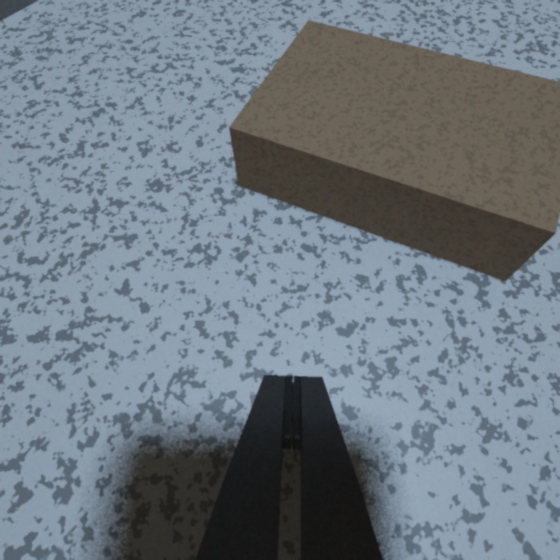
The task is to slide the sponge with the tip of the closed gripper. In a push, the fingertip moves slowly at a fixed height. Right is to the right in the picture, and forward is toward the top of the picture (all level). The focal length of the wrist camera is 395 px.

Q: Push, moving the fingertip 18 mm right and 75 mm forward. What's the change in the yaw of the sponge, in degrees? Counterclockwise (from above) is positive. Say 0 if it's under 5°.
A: -10
